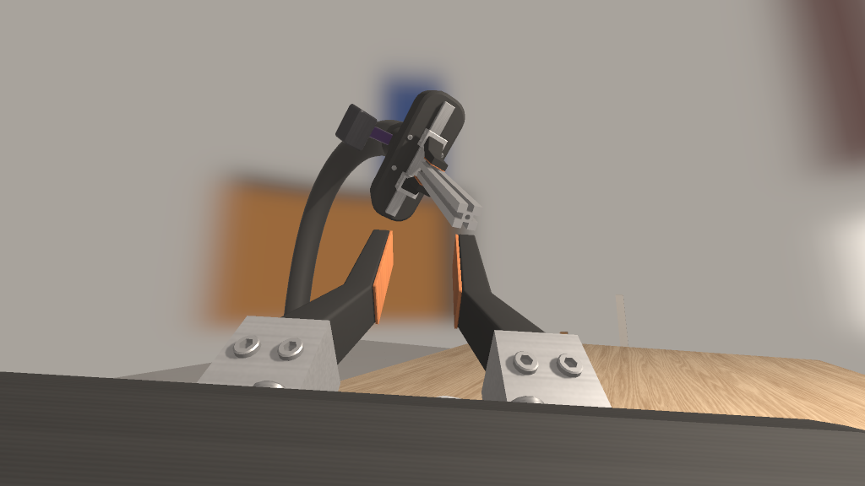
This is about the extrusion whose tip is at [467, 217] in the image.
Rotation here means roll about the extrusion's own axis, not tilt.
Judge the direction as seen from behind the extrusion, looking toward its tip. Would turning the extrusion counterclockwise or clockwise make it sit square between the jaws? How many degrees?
15° counterclockwise

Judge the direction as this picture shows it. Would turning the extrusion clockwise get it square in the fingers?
yes
